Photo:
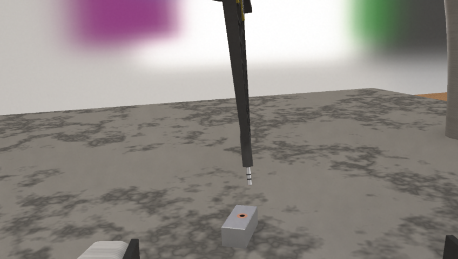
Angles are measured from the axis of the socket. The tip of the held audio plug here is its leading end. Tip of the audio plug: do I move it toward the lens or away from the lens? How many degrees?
Away from the lens, 14°
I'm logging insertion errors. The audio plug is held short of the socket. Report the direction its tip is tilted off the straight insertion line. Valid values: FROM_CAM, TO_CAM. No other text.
TO_CAM
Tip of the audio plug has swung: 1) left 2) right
2
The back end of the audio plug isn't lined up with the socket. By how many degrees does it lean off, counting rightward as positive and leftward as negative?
-3°
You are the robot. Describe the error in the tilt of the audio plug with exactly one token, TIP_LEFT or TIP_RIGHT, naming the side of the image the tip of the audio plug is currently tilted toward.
TIP_RIGHT
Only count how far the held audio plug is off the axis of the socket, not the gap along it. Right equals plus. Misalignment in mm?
6.5 mm
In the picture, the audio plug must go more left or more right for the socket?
More left
